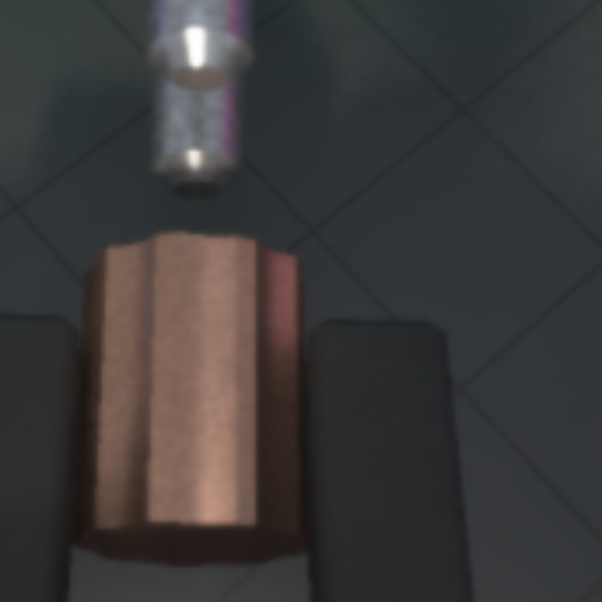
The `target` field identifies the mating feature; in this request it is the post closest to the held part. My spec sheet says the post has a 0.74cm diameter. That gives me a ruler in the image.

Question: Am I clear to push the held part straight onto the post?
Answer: Yes. It's lined up and straight, so slide it straight on.
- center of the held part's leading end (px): x=195, y=271
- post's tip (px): x=197, y=190
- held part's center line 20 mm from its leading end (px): x=191, y=536
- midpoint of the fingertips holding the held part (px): x=193, y=346
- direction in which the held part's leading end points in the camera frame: [0.01, -0.90, 0.44]
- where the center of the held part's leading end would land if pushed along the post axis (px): x=197, y=190
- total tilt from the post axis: 0.1 degrees
